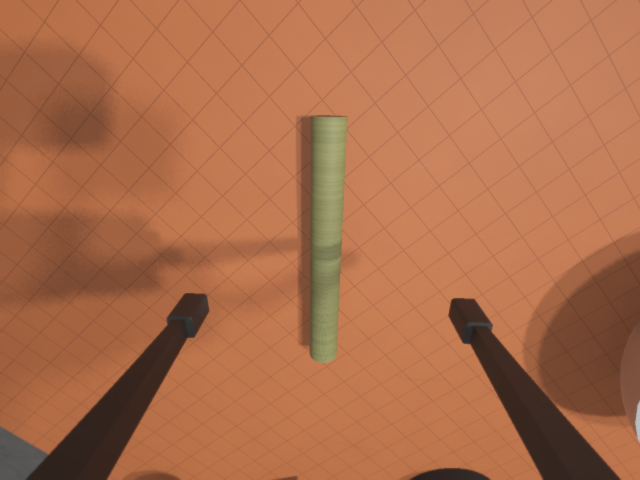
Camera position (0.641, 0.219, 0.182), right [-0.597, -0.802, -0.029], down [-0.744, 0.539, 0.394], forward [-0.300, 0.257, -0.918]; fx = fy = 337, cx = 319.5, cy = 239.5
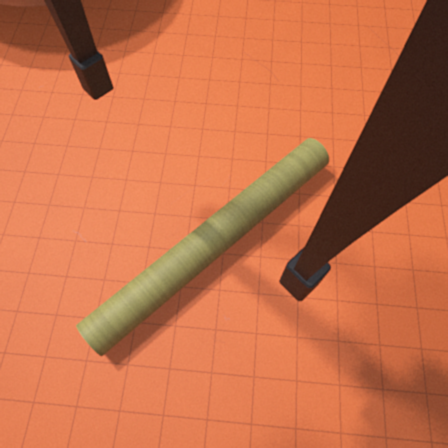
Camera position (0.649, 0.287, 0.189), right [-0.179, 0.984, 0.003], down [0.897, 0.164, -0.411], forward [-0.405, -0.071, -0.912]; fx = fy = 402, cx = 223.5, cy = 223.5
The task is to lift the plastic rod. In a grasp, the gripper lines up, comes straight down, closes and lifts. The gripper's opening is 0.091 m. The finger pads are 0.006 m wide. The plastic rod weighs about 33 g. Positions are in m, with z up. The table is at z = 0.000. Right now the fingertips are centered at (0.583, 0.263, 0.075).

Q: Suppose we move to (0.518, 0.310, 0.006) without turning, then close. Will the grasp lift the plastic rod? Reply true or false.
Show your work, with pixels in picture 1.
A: Open fingertips: (260, 346) and (397, 350)
Their height above the table: 0.006 m
Way in: clear.
The fingers overlap it by 0.012 m from their tips.
Width at the pads: 0.017 m
Once gripped, the pads press on it head-on.
Weight: about 33 g
Center of mass: (325, 252), 0.072 m horizontally from the middle of where it's gripped
The pads can hold that.
Answer: true

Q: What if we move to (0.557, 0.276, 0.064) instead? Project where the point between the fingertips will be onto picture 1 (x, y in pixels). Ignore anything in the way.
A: (338, 345)

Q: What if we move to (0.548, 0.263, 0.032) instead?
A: (367, 303)

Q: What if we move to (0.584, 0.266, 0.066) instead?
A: (321, 295)

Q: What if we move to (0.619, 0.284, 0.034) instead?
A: (247, 226)
